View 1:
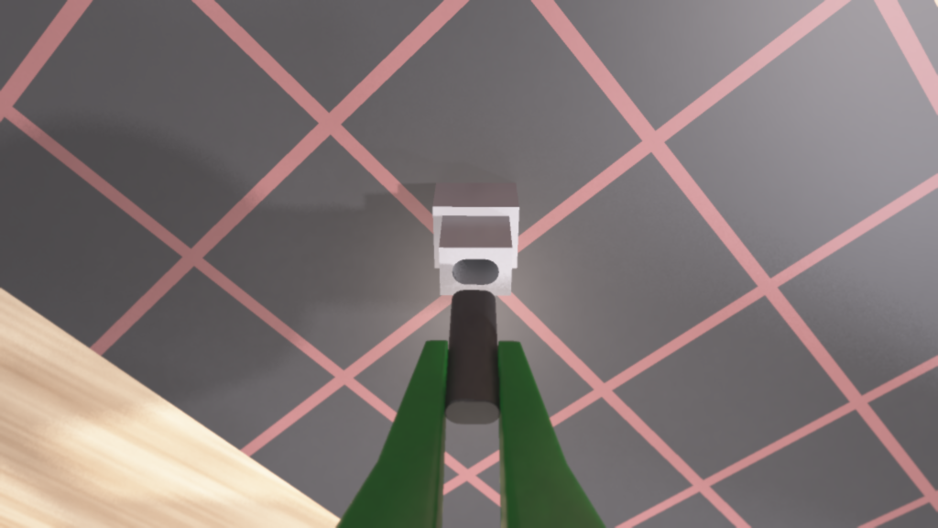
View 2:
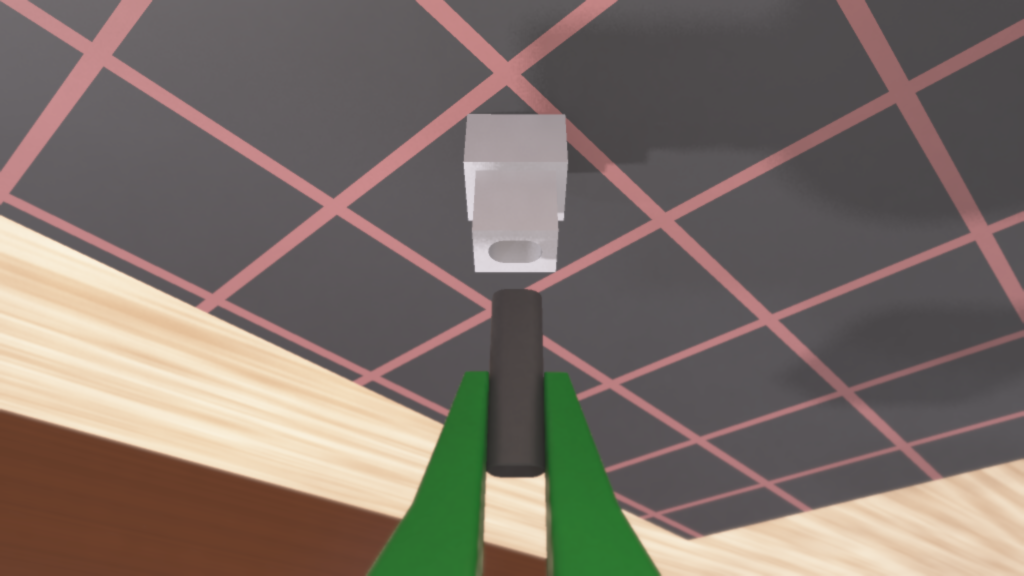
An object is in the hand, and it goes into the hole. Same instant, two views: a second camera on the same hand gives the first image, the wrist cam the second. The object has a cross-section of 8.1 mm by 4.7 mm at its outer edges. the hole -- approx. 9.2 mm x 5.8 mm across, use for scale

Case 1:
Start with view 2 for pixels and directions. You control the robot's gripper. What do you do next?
It's lined up and straight, so guide it straight in.
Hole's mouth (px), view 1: [475, 272]
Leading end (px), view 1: [473, 300]
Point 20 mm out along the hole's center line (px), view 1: [475, 332]
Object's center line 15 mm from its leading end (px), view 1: [473, 350]
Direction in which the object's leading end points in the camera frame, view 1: [0.01, -0.50, 0.87]
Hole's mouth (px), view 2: [515, 252]
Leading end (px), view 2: [516, 297]
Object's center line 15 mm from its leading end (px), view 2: [516, 378]
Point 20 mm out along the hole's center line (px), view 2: [514, 351]
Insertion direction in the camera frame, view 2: [0.01, -0.79, 0.61]
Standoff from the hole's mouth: 10 mm
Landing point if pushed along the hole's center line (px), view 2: [517, 251]
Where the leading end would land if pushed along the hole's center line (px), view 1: [473, 272]
